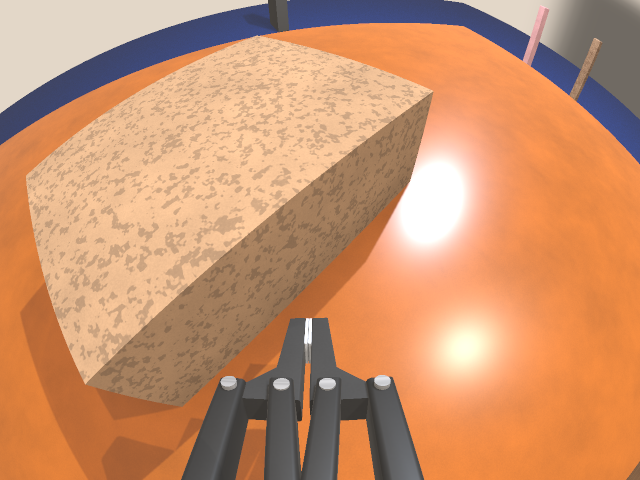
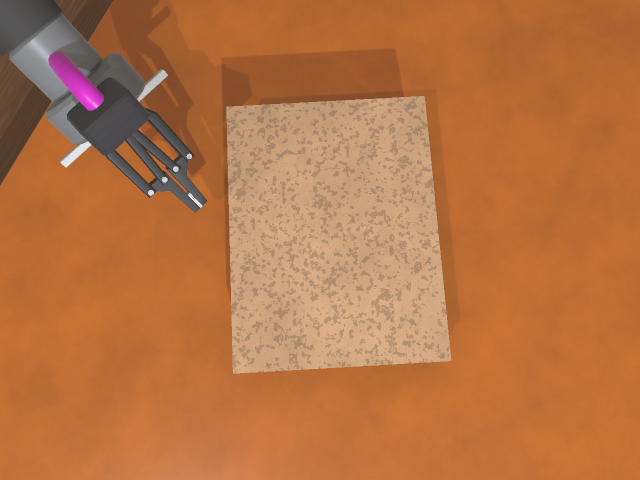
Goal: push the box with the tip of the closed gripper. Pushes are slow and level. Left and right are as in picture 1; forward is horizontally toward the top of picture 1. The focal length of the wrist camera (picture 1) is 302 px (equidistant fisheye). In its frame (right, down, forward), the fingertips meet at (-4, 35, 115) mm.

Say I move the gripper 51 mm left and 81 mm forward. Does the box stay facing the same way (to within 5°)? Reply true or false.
true

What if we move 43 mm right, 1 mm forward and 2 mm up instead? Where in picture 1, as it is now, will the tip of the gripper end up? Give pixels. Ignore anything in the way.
(417, 321)

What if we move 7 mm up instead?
(308, 323)

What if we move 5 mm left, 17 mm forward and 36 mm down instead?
(304, 316)

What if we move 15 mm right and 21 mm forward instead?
(346, 279)

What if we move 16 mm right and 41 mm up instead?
(359, 283)

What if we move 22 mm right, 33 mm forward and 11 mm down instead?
(359, 266)

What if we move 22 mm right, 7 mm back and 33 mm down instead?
(357, 360)

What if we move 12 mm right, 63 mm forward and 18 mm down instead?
(335, 224)
